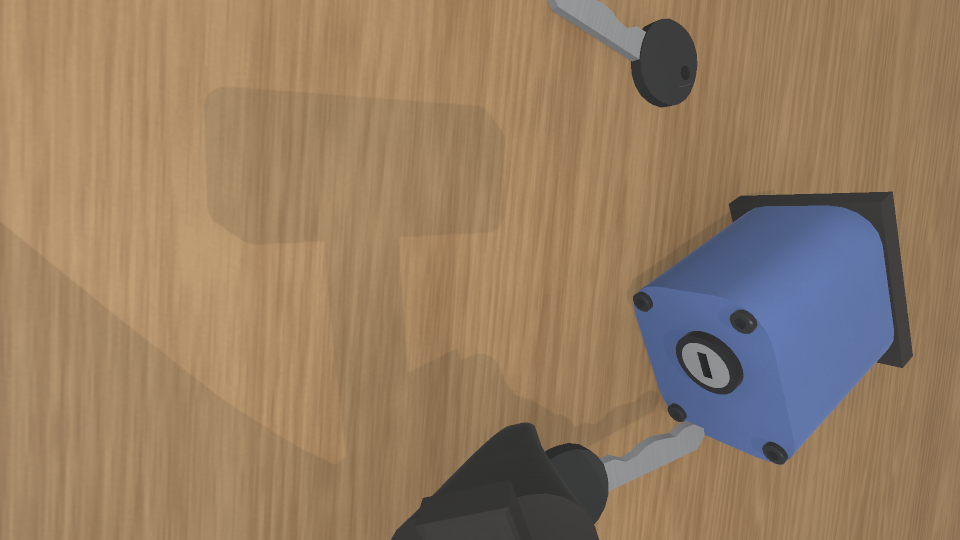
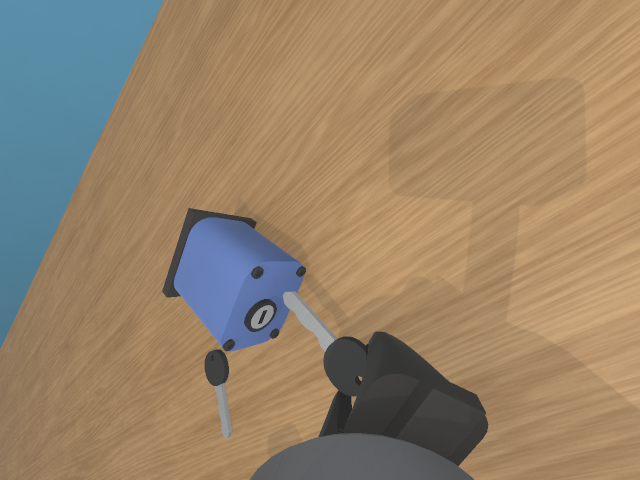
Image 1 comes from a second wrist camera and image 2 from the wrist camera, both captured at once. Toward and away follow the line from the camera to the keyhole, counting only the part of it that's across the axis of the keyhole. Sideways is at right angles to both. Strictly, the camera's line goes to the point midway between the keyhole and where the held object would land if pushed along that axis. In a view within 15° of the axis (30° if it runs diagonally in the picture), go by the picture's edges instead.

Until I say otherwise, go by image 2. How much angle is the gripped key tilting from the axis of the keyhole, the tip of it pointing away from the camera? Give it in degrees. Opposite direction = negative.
-13
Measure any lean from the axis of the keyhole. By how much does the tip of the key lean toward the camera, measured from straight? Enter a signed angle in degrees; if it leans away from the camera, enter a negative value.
13°
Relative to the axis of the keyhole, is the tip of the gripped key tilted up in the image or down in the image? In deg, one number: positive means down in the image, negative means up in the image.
-7
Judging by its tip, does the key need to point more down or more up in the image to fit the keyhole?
down
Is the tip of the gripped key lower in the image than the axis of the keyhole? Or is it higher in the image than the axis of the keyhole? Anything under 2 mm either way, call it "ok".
higher
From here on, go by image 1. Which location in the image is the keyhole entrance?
(704, 365)
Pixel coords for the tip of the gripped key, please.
(700, 430)
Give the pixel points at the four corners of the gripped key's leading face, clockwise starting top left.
(696, 424), (703, 428), (704, 436), (697, 432)
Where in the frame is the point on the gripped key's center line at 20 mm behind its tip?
(641, 457)
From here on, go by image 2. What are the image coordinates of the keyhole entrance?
(262, 316)
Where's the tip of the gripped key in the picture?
(285, 293)
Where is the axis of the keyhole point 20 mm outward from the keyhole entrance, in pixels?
(288, 342)
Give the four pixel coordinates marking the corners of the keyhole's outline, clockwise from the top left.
(263, 310), (267, 309), (261, 323), (257, 324)
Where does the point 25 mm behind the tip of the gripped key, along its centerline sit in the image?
(320, 332)
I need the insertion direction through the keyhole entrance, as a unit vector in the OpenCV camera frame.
[-0.70, -0.44, 0.56]
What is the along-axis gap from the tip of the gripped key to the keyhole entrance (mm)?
6.4
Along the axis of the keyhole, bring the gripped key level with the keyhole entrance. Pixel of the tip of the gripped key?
(277, 286)
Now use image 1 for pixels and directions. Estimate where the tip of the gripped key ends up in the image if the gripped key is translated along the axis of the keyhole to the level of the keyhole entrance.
(714, 416)
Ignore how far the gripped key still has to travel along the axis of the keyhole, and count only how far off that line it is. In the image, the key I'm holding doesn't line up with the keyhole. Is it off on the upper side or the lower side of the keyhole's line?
lower
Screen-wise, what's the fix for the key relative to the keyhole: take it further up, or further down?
Take it further up on the screen.
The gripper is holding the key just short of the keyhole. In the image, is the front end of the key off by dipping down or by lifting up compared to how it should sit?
down
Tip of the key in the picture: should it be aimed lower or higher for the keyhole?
higher
